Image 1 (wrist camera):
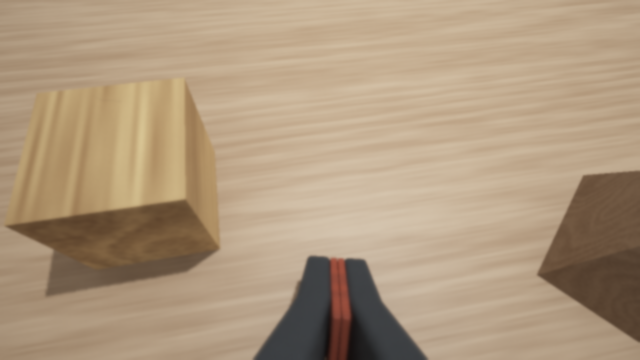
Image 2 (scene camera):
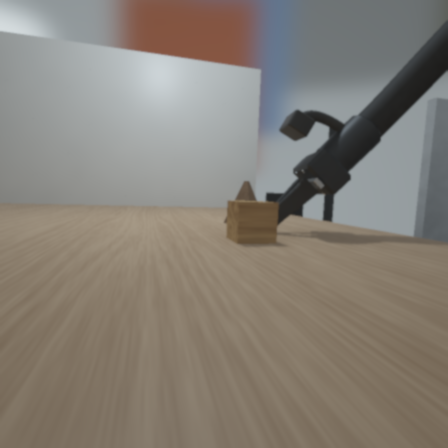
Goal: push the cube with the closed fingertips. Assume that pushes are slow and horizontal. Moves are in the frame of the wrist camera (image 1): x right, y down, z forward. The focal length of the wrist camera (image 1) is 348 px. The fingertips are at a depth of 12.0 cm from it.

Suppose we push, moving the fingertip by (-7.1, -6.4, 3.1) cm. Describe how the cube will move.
It slides, and turns counterclockwise by about 40° (seen from above).
